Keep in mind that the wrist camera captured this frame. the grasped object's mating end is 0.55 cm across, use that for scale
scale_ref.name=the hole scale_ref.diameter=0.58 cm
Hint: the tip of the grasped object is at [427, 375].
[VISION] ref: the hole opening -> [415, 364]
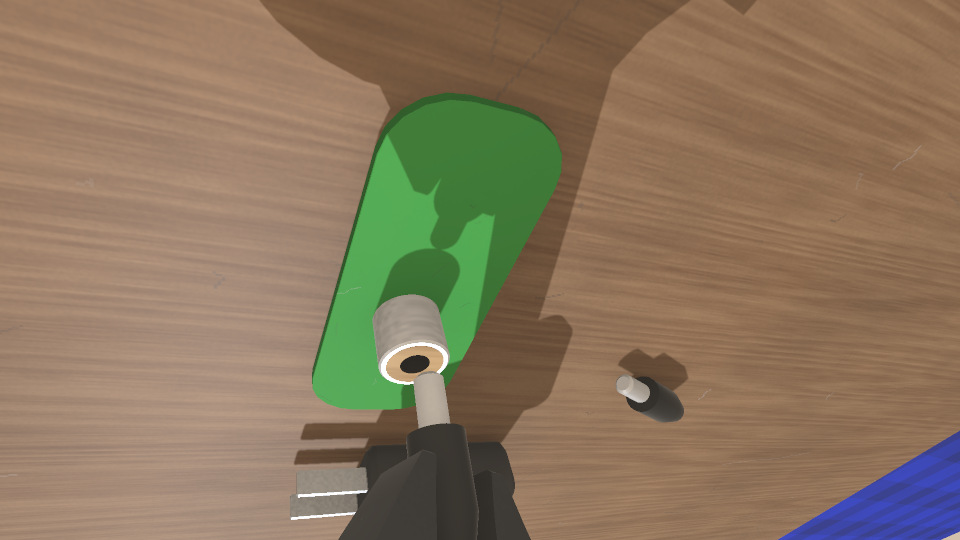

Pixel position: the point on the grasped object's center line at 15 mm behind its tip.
[438, 458]

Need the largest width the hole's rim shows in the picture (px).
30 px

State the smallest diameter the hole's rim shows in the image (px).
18 px

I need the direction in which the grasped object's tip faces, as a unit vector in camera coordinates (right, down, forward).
[-0.17, -0.81, 0.56]

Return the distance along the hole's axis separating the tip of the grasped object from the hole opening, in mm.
5 mm

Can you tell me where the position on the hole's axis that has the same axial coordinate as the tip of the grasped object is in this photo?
[419, 386]

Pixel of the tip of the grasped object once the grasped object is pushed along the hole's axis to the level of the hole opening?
[423, 353]

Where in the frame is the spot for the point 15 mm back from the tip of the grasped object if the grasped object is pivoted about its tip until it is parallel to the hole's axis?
[443, 451]

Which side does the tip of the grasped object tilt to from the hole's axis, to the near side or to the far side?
Near side

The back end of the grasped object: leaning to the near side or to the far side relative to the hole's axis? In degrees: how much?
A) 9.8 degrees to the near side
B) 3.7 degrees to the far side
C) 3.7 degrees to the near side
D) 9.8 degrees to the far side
D

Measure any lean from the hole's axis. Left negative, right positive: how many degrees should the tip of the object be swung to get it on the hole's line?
-3.5°

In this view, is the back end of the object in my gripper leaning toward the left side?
Yes

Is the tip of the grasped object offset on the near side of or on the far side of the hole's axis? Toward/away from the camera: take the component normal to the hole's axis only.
Near side

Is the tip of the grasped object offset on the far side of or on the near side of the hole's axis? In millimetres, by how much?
Near side, 3 mm
